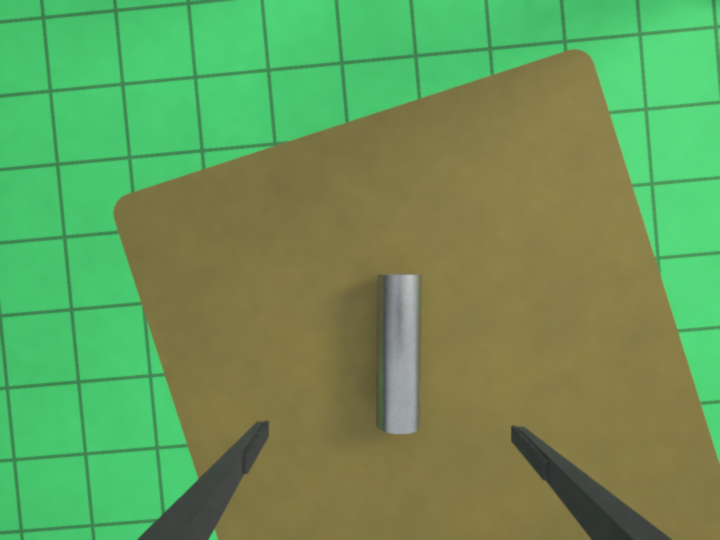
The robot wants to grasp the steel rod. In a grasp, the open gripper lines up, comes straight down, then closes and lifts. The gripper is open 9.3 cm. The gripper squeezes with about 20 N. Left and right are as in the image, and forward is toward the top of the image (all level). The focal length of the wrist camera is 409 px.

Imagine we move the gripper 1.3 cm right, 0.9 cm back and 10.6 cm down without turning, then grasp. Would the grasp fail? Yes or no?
Yes
